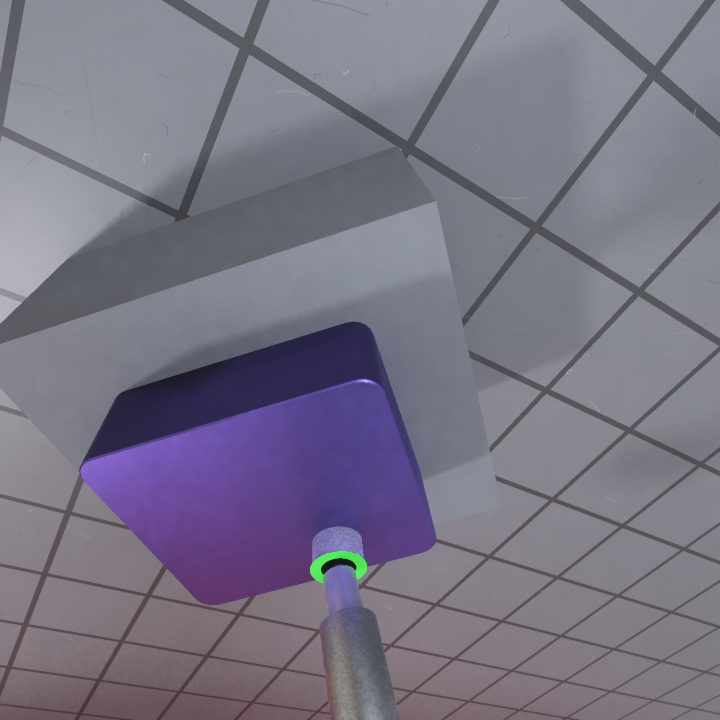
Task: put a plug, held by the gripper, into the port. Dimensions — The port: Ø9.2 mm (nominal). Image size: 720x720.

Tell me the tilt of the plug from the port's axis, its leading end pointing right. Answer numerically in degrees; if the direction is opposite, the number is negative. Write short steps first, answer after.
Leading end at (338, 571)
30 mm back along its center line: (361, 700)
If it were straight, that would be at (345, 706)
The difference has a component of 16.6 px right
At about 4.92 px/mm, that's 16.6 / 4.92 = 3.4 mm
Its back end leans asin(3.4 / 30) = 7° that way, so its leading end points left
=> -7

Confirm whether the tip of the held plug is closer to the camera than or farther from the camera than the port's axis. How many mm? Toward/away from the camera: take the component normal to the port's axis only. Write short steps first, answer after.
Leading end at (338, 571), port at (338, 568)
Gap along the axis ≈ 1.5 mm
Pushed straight in, it lands at (338, 566)
Its miss has a component of 2.3 px closer to the camera
Scale that way ≈ 2.29 px/mm
Offset = 2.3 / 2.29 = 1.0 mm
=> Closer, 1.0 mm

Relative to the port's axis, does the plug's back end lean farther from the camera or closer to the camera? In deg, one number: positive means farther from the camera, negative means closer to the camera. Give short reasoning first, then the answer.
Leading end at (338, 571)
30 mm back along its center line: (361, 700)
If it were straight, that would be at (345, 706)
The difference has a component of 3.1 px closer to the camera
At about 2.12 px/mm, that's 3.1 / 2.12 = 1.5 mm
Its back end leans asin(1.5 / 30) = 3° that way, so its leading end points farther from the camera
=> -3

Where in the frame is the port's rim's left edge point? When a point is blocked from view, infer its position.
(320, 570)

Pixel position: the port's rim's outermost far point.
(339, 578)

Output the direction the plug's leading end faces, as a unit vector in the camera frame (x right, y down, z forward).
[-0.19, -0.51, 0.84]
